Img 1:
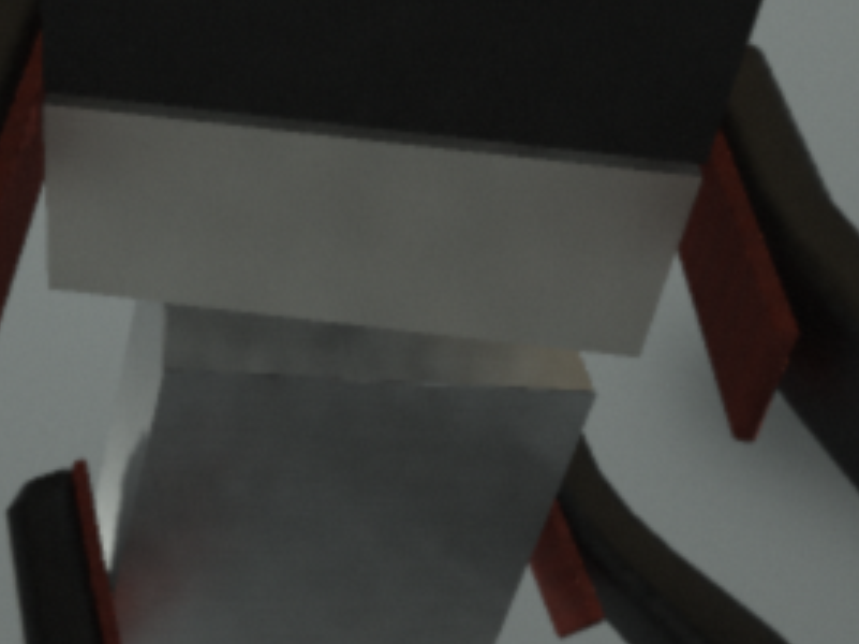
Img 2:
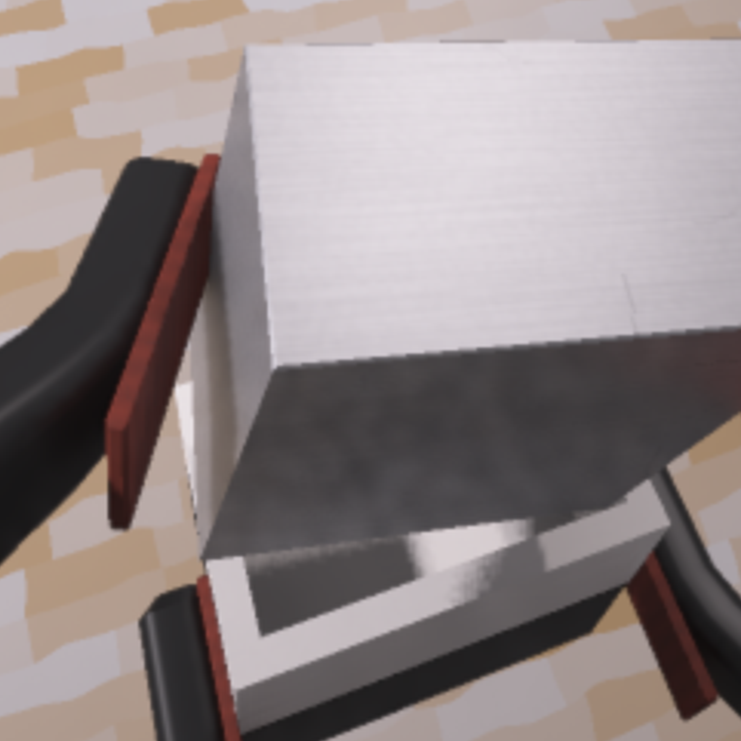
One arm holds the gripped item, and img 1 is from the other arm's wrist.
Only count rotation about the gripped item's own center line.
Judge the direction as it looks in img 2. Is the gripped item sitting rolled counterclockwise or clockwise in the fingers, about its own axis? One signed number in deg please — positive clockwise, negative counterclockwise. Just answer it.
-16
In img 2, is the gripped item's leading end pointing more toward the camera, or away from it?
away
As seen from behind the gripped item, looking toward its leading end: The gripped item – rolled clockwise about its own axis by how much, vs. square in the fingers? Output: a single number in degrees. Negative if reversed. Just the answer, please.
-16
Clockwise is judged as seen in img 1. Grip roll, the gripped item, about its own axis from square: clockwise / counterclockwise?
clockwise
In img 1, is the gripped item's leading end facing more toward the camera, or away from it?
toward
